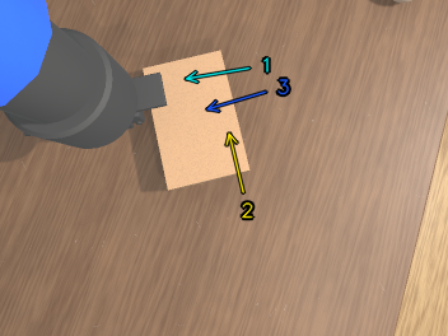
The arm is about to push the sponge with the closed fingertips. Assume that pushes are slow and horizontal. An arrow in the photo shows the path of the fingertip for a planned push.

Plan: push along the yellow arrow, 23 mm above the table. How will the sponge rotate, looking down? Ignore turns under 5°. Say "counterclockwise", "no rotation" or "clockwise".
counterclockwise
